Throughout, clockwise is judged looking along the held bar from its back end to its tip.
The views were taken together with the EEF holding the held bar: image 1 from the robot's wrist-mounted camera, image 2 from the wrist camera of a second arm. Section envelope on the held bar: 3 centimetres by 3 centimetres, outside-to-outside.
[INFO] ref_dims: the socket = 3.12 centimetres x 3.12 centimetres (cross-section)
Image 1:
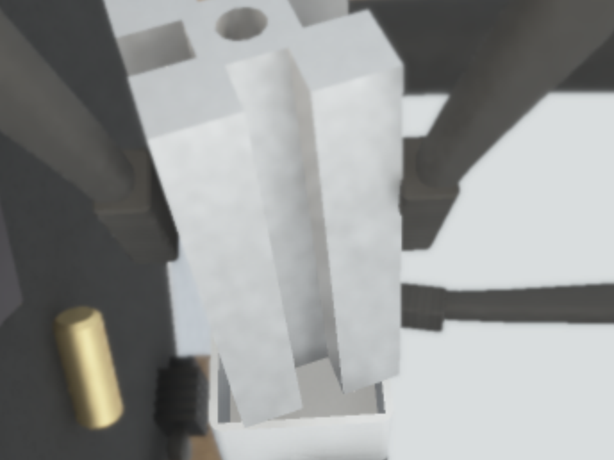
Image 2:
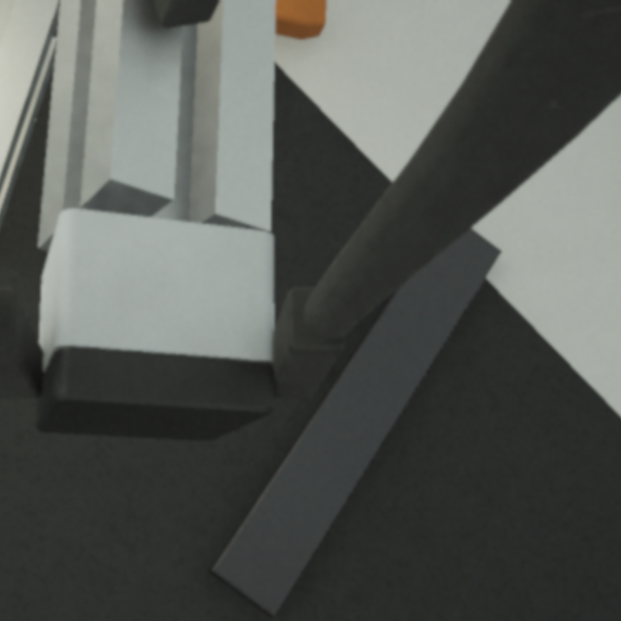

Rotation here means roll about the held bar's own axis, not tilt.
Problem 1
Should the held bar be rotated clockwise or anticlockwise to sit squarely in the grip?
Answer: clockwise
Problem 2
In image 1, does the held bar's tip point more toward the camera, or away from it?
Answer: away
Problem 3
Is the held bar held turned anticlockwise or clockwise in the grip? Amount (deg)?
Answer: 16 deg anticlockwise
